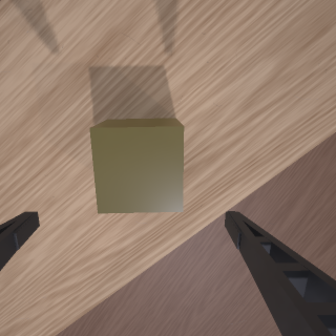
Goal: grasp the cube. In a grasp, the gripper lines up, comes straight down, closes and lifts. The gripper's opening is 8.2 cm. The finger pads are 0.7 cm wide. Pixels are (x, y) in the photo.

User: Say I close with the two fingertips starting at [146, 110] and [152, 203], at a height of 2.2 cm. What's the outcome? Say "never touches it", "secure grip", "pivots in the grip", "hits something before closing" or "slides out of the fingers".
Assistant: secure grip
